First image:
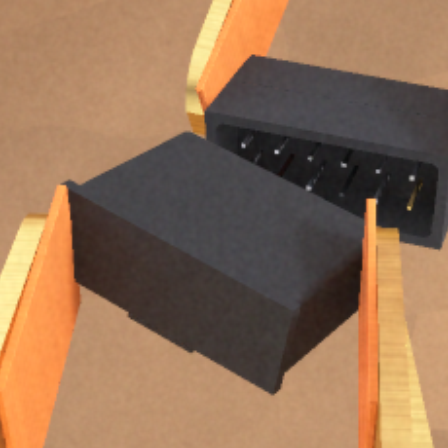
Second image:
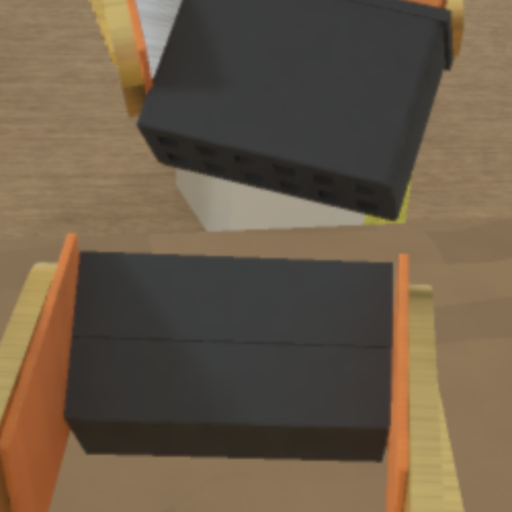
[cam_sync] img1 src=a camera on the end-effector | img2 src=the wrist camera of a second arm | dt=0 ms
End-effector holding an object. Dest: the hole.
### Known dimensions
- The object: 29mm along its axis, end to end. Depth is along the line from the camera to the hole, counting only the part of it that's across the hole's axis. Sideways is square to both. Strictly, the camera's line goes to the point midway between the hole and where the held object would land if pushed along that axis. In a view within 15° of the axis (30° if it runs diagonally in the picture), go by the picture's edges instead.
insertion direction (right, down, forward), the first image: [0.25, -0.54, 0.81]

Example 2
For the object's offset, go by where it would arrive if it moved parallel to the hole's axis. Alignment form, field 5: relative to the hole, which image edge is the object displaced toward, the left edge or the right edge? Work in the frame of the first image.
Left edge
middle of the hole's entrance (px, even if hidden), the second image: x=240, y=281
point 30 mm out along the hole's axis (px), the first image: x=268, y=277
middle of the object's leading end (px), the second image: x=268, y=174
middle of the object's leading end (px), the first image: x=275, y=215
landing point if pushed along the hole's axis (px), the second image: x=263, y=277
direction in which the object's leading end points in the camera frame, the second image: [-0.28, 0.93, -0.24]
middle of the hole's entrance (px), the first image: x=323, y=181
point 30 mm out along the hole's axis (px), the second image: x=250, y=99

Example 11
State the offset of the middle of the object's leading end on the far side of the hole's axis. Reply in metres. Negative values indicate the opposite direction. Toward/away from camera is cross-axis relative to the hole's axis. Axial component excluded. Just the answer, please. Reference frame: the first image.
-0.0006
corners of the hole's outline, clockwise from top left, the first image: x=215, y=122, x=439, y=165, x=430, y=239, x=215, y=195

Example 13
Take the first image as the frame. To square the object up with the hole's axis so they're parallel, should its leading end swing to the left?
yes

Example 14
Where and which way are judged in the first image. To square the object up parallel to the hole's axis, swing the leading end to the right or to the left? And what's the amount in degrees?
16.2° left
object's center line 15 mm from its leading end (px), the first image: x=220, y=251

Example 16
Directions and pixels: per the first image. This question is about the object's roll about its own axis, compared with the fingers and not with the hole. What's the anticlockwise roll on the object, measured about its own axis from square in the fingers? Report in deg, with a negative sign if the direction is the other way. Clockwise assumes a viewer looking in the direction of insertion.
-11.1
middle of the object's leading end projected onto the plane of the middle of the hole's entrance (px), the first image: x=304, y=166
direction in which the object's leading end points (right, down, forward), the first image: [0.48, -0.39, 0.79]

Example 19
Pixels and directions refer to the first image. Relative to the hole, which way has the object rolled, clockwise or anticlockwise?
clockwise

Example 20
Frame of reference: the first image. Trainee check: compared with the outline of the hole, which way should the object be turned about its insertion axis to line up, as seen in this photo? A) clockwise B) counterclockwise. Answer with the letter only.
B
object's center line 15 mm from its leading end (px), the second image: x=298, y=85

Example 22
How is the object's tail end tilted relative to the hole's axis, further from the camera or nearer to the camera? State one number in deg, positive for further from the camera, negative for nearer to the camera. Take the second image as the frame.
-6.5

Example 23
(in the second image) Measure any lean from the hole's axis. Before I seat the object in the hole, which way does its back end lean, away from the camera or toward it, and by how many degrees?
Toward the camera, by 6.5 degrees.
